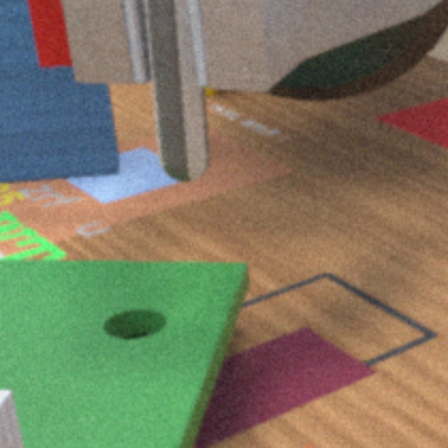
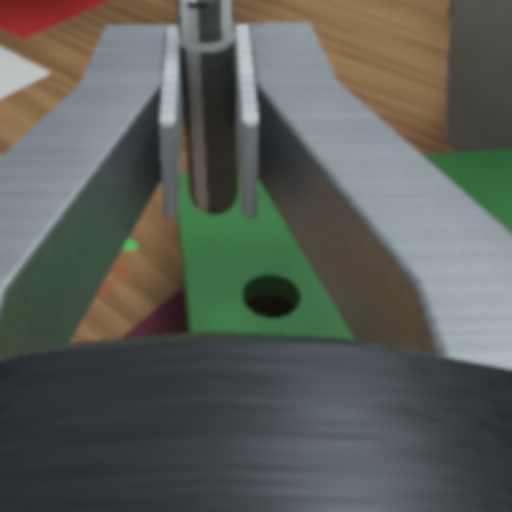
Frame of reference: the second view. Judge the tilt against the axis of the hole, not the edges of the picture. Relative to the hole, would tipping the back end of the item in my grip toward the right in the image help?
Yes
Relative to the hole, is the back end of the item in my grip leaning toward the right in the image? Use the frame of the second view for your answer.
No
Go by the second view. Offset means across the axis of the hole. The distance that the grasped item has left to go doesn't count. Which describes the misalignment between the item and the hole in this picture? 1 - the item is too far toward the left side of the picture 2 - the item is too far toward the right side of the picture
1
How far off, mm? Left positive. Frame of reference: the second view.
10.3 mm
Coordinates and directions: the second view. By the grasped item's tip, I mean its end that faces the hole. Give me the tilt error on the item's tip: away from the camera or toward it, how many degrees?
Away from the camera, 1.6°
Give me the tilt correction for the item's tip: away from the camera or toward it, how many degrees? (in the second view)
Toward the camera, 1.6°
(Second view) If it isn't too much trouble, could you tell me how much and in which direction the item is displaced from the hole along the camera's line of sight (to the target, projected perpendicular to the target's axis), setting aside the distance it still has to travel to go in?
6.4 mm toward the camera
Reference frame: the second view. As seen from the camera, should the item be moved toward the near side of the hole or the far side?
far
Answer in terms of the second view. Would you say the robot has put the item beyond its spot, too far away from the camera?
No
